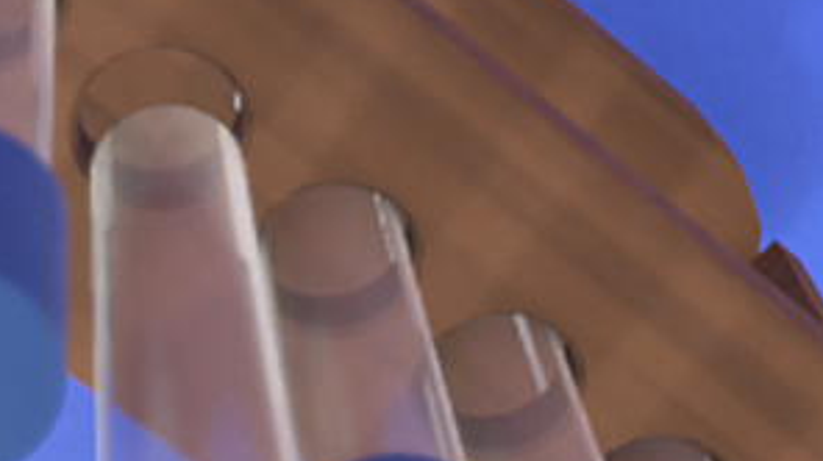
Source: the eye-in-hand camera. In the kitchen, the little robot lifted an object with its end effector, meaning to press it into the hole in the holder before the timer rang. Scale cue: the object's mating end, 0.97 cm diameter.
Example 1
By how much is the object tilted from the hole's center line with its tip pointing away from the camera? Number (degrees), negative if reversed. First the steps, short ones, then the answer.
Tip at (167, 169)
30 mm back along its center line: (189, 396)
If it were straight, that would be at (187, 424)
The difference has a component of 27.0 px closer to the camera
At about 16.4 px/mm, that's 27.0 / 16.4 = 1.6 mm
Its back end leans asin(1.6 / 30) = 3° that way, so its tip points farther from the camera
Answer: 3

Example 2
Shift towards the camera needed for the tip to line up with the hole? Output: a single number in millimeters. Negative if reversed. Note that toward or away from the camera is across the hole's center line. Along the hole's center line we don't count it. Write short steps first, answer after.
Tip at (167, 169), hole at (160, 128)
Gap along the axis ≈ 2.3 mm
Pushed straight in, it lands at (165, 154)
Its miss has a component of 25.8 px farther from the camera
Scale that way ≈ 13.92 px/mm
Offset = 25.8 / 13.92 = 1.9 mm
Answer: 1.9

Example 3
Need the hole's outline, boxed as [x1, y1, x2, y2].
[76, 51, 244, 203]

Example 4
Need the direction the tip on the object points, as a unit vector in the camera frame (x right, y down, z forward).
[0.00, -0.36, 0.93]

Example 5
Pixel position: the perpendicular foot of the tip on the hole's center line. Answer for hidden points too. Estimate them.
(161, 143)
